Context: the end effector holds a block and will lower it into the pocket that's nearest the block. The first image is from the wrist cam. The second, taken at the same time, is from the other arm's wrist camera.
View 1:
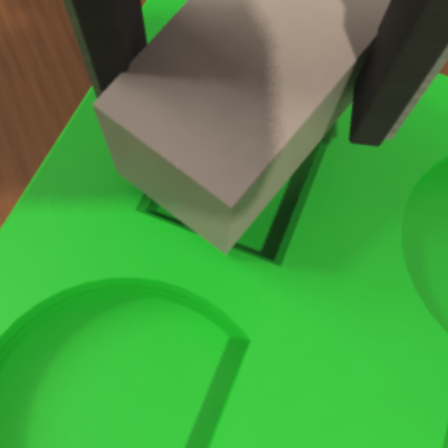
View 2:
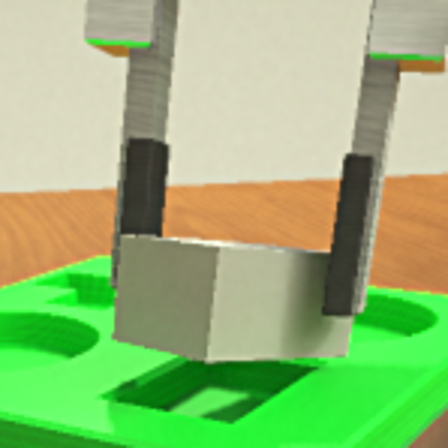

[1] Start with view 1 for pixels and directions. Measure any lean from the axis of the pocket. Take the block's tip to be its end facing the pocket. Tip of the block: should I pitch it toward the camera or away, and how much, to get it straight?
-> Toward, 10°
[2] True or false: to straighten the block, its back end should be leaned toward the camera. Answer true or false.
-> false
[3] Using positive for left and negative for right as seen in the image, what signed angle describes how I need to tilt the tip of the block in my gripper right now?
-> 2°
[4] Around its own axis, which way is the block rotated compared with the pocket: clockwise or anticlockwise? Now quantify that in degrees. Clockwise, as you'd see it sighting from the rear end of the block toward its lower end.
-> 17° clockwise
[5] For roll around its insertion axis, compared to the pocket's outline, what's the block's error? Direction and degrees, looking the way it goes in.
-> Clockwise 17°
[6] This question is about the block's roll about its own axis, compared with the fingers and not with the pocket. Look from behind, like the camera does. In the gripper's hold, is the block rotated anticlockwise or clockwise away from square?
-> It's rotated clockwise by 31 degrees.
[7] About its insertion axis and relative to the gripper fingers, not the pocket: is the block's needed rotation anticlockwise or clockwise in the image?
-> anticlockwise
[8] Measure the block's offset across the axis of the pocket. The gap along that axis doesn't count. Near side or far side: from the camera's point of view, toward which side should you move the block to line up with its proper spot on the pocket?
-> Far side
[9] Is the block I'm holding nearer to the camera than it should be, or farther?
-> It's nearer than it should be.
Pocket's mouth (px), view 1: (247, 148)
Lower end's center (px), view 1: (239, 132)
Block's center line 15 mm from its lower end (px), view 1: (244, 94)
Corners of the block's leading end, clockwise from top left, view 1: (253, 19), (359, 92), (225, 255), (117, 172)
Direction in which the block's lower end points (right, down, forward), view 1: [0.02, 0.16, 0.99]
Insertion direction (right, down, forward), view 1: [-0.06, 0.32, 0.94]
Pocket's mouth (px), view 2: (217, 378)
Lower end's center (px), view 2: (231, 349)
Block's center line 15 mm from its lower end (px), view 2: (238, 293)
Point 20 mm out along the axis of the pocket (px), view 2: (219, 306)
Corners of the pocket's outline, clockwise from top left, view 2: (105, 396), (208, 343), (320, 361), (229, 420)
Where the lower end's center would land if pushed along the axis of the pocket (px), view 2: (230, 376)
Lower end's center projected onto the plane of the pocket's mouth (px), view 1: (235, 153)
